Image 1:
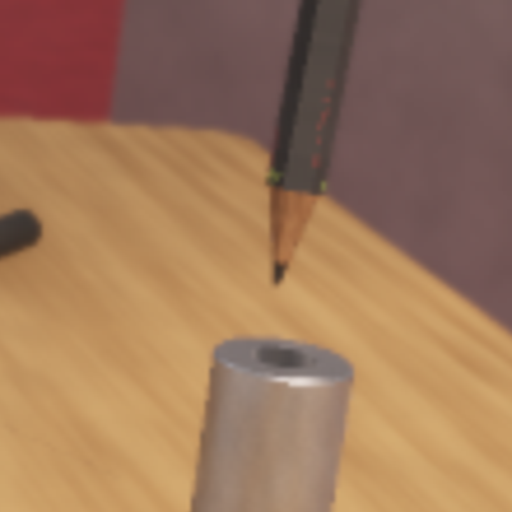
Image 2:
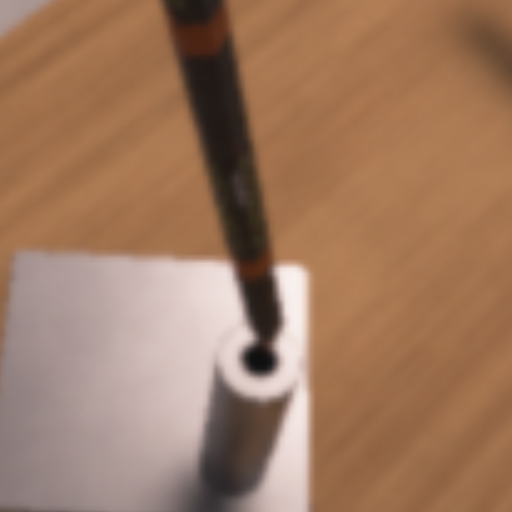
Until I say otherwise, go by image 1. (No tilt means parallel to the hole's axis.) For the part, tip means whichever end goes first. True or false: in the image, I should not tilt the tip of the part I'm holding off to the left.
True
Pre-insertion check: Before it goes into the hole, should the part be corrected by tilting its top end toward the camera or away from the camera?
Its top end should be tilted 12° toward the camera.
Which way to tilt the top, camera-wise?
Toward the camera.
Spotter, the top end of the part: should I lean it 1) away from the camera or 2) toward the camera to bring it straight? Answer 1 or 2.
2
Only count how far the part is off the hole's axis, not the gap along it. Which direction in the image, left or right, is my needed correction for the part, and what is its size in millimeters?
Right, 2 mm
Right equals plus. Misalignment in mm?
-2 mm
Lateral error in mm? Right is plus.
-2 mm
